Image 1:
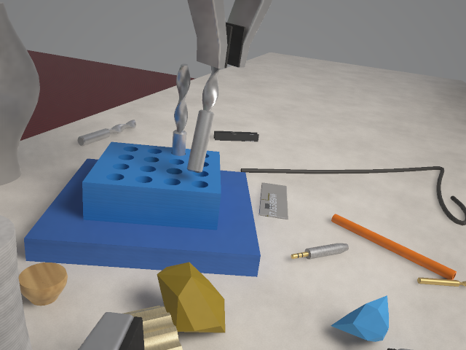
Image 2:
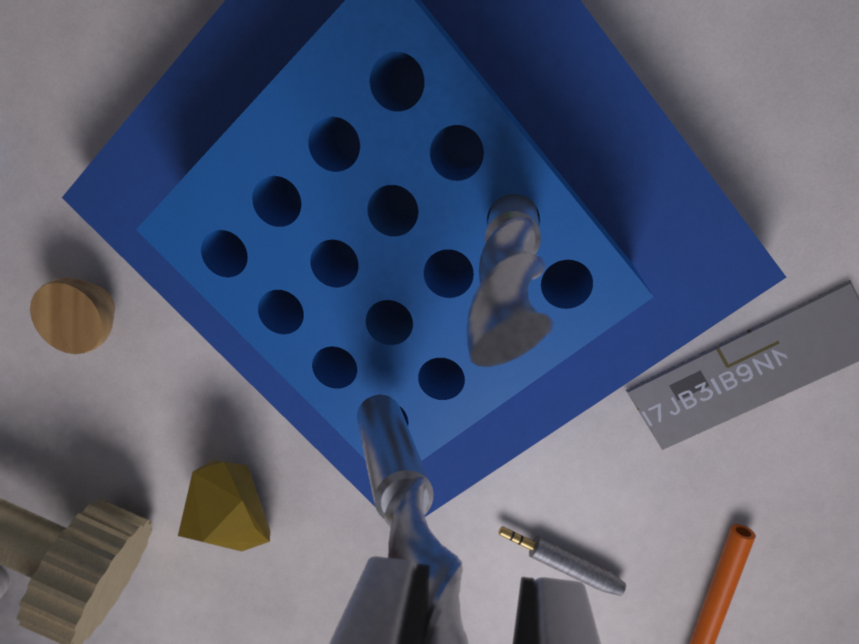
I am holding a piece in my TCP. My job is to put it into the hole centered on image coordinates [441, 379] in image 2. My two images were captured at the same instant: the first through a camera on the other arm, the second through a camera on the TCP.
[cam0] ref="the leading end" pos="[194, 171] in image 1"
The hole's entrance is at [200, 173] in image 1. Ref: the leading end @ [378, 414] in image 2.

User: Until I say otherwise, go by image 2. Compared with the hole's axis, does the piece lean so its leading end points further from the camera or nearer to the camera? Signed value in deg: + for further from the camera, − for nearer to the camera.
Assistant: 12
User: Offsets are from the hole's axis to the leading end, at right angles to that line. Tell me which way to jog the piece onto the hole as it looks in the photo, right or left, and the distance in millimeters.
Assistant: Right, 12 millimeters
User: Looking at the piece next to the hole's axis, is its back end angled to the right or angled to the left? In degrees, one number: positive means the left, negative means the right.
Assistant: -15
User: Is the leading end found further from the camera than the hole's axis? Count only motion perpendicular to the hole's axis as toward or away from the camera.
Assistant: Yes
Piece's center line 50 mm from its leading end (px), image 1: [208, 102]
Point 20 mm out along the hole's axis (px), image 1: [202, 148]
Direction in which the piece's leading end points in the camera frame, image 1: [-0.21, 0.98, 0.06]
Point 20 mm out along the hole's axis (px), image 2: [431, 417]
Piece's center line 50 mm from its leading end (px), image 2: [410, 517]
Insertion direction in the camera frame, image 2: [0.13, -0.37, 0.92]
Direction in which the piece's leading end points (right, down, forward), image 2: [-0.19, -0.25, 0.95]
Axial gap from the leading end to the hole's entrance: 8 mm
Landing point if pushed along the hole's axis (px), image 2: [384, 400]
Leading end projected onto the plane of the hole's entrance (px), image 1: [193, 181]
